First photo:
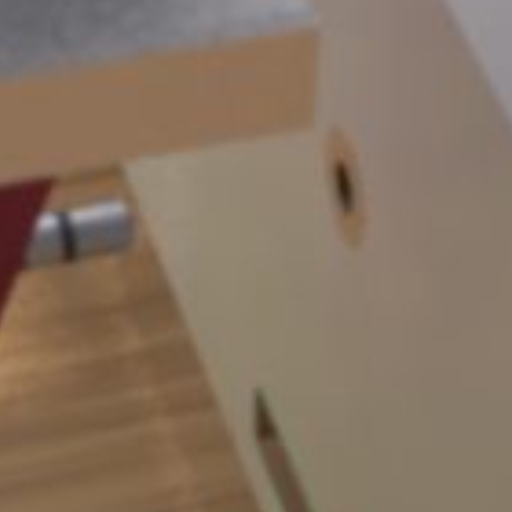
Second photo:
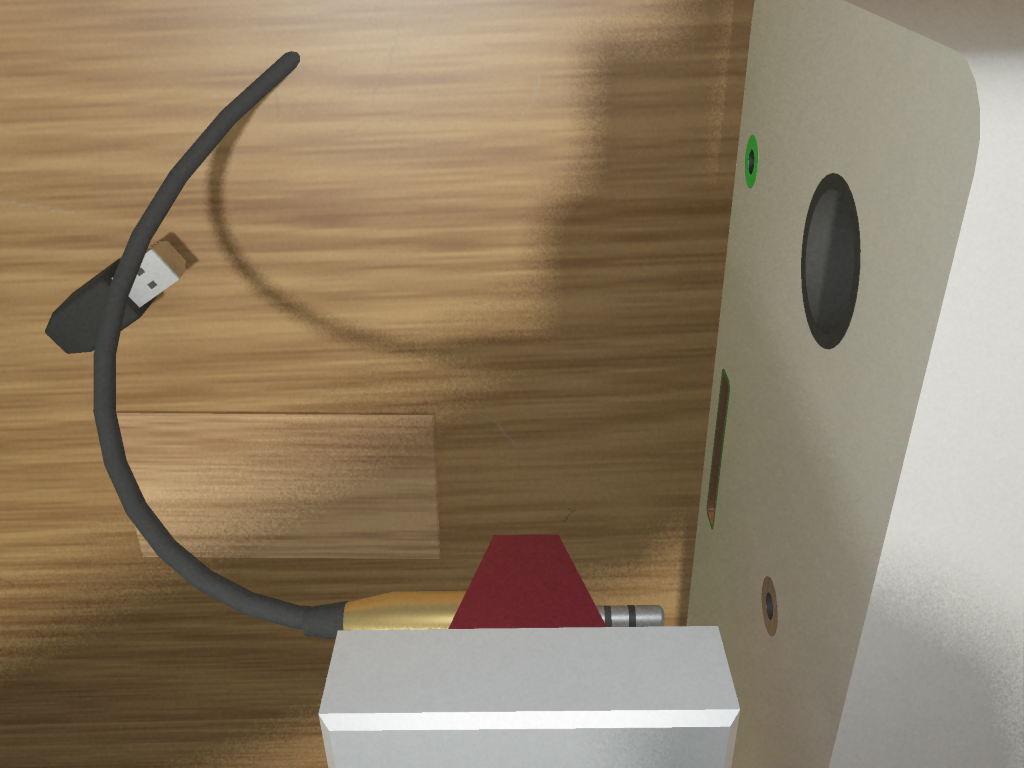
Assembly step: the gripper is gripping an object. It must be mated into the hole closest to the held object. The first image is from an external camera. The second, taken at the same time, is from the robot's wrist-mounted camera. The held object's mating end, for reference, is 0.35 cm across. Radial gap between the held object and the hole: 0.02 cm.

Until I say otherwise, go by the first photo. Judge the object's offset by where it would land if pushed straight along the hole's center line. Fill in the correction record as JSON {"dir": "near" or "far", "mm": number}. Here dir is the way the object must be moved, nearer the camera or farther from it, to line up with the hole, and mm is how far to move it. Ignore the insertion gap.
{"dir": "far", "mm": 1.4}

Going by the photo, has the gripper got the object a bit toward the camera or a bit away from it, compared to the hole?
A bit toward the camera, 1.4 mm.
